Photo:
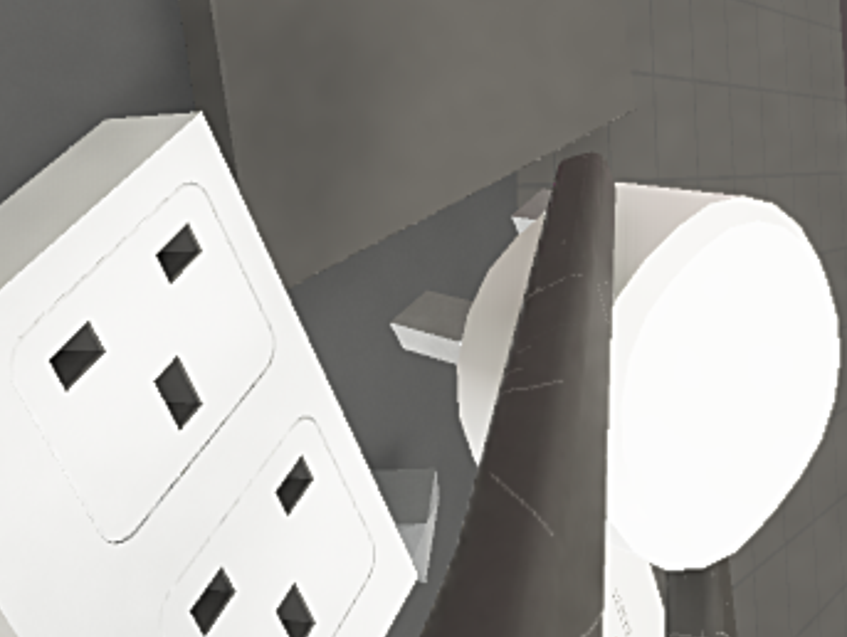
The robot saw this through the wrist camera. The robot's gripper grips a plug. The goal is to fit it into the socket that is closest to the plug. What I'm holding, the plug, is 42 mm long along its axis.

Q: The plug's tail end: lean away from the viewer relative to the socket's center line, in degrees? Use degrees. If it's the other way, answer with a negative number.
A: -20
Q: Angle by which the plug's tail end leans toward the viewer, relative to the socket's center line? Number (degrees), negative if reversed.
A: 20
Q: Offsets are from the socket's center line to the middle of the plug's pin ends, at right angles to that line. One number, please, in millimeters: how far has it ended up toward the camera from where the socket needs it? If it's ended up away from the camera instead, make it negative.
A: -5.9 mm
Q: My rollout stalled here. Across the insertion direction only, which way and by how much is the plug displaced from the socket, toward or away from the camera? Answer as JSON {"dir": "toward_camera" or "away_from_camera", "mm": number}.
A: {"dir": "away_from_camera", "mm": 5.9}
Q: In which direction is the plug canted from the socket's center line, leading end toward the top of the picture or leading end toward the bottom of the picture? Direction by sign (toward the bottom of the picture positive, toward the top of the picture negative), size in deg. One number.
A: -9
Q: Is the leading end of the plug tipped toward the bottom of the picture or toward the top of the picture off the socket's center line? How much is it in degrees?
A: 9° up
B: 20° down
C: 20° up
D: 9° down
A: A
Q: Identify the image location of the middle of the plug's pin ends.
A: [503, 321]
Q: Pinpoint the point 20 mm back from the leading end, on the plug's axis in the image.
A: [603, 347]
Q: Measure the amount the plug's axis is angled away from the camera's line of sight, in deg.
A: 39°
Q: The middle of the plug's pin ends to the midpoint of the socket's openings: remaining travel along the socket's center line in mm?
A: 54.8 mm
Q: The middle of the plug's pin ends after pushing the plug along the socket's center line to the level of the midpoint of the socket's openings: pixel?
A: [191, 318]
